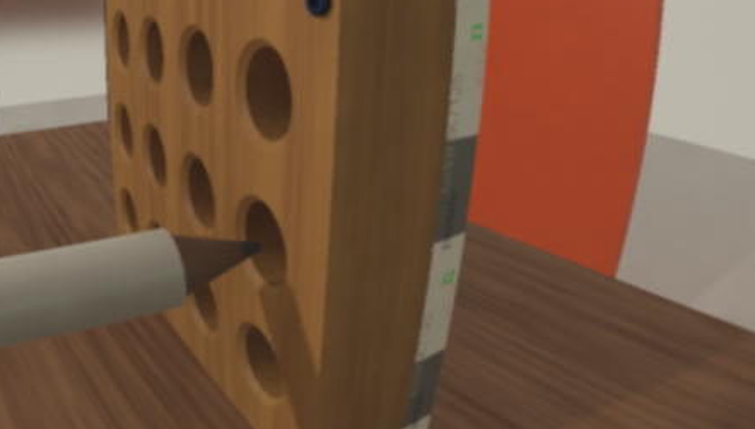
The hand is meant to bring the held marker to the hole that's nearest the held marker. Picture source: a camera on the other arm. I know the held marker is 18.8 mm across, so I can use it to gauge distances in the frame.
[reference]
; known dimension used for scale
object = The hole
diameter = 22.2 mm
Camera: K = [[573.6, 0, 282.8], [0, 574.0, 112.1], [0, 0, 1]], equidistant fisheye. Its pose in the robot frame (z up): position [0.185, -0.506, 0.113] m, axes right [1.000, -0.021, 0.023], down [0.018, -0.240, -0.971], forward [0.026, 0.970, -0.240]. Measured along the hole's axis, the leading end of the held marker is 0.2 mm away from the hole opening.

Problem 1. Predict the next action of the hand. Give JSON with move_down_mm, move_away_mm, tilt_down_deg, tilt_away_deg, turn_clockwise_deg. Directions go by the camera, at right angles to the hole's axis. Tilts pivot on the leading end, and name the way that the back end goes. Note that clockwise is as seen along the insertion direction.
{"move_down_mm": -0.1, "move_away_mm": 0.9, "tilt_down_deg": 0, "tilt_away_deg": 0, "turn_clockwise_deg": 0}
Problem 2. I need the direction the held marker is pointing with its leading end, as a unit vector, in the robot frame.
[0.86, 0.51, 0.01]
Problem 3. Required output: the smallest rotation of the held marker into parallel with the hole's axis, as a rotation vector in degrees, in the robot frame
[0, 0, 0]
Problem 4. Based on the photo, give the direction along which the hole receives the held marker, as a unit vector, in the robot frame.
[0.86, 0.51, 0.00]
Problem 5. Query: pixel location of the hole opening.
(259, 245)
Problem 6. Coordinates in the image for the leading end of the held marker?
(260, 245)
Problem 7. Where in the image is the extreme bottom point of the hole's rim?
(270, 288)
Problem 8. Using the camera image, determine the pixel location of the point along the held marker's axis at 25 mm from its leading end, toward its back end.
(166, 268)
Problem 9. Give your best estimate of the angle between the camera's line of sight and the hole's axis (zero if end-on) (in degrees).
63.5
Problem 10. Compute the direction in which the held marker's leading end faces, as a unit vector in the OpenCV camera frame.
[0.85, -0.11, 0.52]
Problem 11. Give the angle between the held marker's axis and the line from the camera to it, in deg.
63.7
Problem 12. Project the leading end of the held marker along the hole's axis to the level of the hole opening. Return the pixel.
(260, 245)
